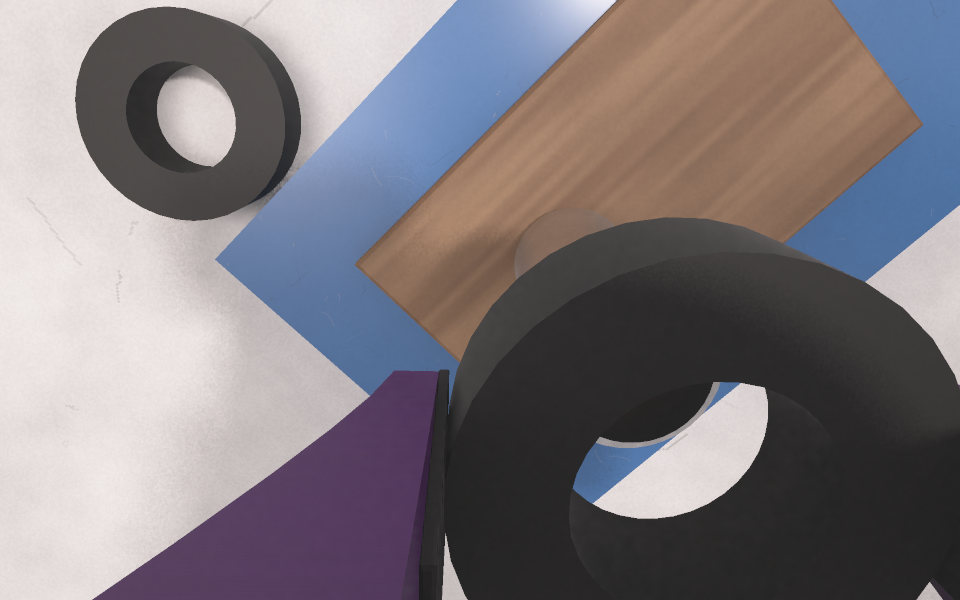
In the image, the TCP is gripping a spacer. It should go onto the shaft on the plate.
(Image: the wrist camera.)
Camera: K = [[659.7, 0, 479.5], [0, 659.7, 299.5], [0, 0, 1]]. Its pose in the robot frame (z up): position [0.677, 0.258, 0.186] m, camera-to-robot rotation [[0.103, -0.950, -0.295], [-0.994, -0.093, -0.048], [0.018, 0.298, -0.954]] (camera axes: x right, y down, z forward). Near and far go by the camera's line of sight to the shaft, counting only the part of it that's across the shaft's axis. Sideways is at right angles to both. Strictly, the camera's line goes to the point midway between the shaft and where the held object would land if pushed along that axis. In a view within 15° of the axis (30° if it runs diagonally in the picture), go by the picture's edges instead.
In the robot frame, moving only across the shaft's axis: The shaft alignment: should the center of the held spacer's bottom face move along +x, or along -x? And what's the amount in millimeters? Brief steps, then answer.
Move right ≈ 1.1 mm, along [0.61, -0.79, 0.00]
Move farther from the camera ≈ -1.7 mm, along [-0.79, -0.61, 0.00]
x: 1.1 × 0.61 + -1.7 × -0.79 = 2.0 mm
Answer: +x, 2.0 mm
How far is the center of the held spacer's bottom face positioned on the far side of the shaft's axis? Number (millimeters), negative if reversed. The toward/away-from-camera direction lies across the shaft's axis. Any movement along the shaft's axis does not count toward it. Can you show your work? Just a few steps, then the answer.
Leading end at (658, 424), shaft at (637, 373)
Gap along the axis ≈ 11.0 mm
Pushed straight on, it lands at (636, 386)
Its miss has a component of 11.0 px farther from the camera
Scale that way ≈ 6.63 px/mm
Offset = 11.0 / 6.63 = 1.7 mm
Answer: 1.7
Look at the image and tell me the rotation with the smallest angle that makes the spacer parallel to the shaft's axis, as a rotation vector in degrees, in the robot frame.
[0, 0, 0]
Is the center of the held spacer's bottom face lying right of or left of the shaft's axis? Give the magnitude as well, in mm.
left, 1.1 mm
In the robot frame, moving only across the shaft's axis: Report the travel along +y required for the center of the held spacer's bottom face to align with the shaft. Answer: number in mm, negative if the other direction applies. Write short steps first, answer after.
Move right ≈ 1.1 mm, along [0.61, -0.79, 0.00]
Move farther from the camera ≈ -1.7 mm, along [-0.79, -0.61, 0.00]
y: 1.1 × -0.79 + -1.7 × -0.61 = 0.2 mm
Answer: 0.2
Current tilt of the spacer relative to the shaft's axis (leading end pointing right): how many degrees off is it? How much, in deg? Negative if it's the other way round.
0
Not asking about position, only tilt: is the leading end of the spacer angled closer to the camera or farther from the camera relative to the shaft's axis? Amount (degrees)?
0°
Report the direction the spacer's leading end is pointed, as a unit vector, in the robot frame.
[0.00, 0.00, -1.00]
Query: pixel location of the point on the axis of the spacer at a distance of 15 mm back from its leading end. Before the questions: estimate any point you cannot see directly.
(699, 496)
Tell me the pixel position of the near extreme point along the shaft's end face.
(600, 310)
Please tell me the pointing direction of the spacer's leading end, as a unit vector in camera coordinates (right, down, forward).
[-0.02, -0.30, 0.95]
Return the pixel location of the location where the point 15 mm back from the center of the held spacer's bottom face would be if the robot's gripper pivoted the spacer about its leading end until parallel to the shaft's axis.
(699, 496)
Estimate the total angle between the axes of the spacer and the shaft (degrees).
0°
